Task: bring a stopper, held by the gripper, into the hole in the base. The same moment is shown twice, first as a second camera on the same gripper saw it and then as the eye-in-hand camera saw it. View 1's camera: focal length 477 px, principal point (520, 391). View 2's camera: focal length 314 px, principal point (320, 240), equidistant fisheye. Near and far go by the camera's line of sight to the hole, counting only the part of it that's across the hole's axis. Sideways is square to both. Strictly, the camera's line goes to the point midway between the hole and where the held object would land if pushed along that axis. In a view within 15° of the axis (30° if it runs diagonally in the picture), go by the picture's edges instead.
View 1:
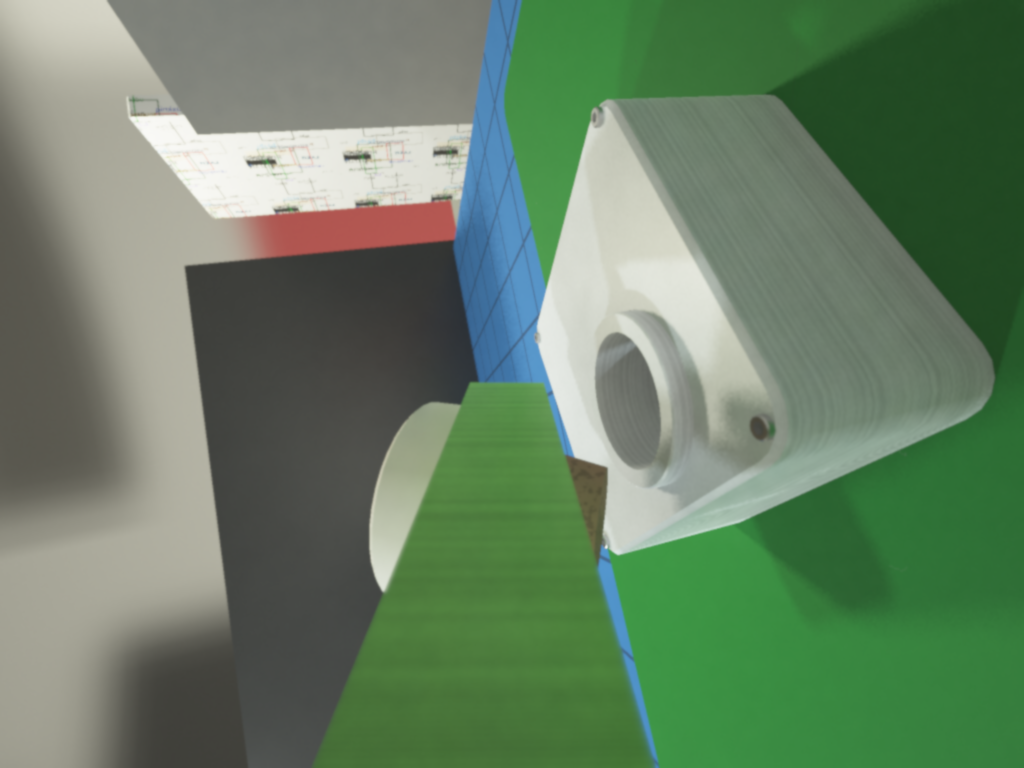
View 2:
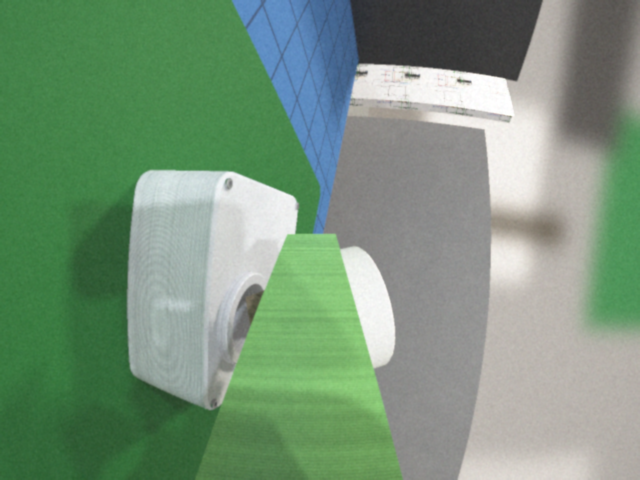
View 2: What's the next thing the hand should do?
Swing the stopper's rear end 25° toward the bottom of the picture and 20° toward the viewer, pivoting on its leading end. Shift the stopper 4.9 mm toward the top of the picture and 27.1 mm away from the viewer. Then slide it straight in.
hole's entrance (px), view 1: (623, 401)
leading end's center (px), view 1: (600, 527)
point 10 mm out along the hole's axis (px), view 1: (586, 408)
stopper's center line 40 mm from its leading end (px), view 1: (437, 499)
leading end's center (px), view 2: (254, 333)
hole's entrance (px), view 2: (250, 320)
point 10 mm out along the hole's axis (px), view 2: (270, 324)
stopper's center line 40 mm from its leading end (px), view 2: (357, 308)
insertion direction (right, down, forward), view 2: [-0.96, -0.12, 0.24]
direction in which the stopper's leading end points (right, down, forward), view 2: [-0.96, 0.19, -0.21]
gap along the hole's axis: 14.4 mm
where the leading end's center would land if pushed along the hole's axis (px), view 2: (220, 324)
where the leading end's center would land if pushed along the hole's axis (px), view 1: (657, 512)
